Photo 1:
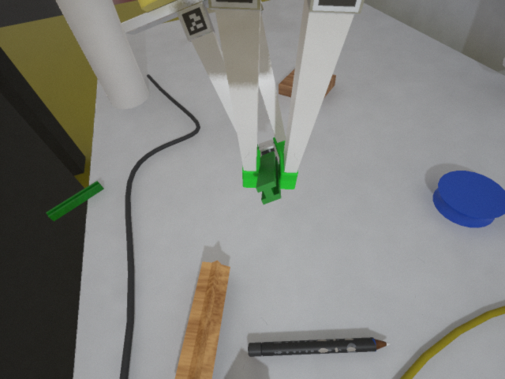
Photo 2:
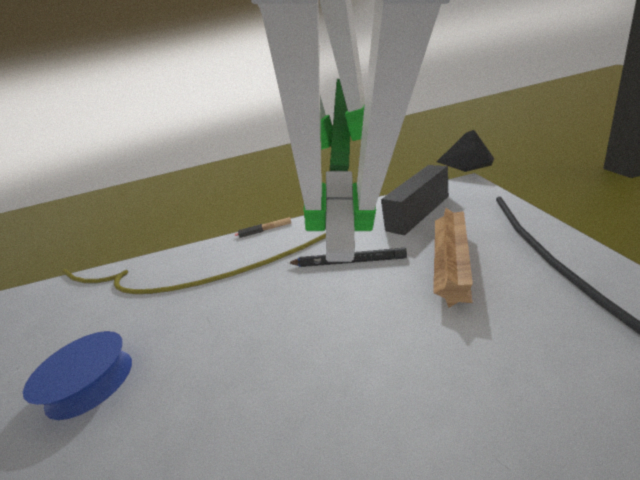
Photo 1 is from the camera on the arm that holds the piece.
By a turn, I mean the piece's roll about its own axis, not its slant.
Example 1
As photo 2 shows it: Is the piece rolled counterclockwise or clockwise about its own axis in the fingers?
Clockwise
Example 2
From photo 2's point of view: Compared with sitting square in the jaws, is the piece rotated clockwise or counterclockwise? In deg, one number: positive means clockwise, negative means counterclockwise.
25
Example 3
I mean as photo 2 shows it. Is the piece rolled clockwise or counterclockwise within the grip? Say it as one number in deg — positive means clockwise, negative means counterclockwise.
25
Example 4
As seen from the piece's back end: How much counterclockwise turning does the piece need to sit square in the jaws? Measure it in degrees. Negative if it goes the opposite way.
-25
